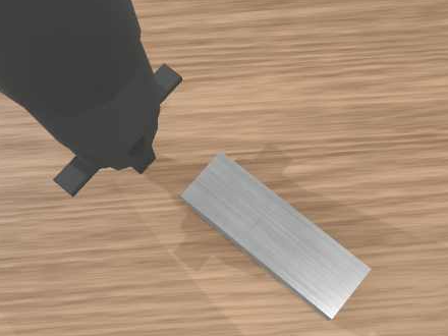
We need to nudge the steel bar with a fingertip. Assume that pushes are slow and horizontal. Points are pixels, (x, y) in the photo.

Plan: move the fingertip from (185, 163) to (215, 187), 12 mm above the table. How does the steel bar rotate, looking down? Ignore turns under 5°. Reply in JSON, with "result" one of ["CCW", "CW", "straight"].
{"result": "straight"}
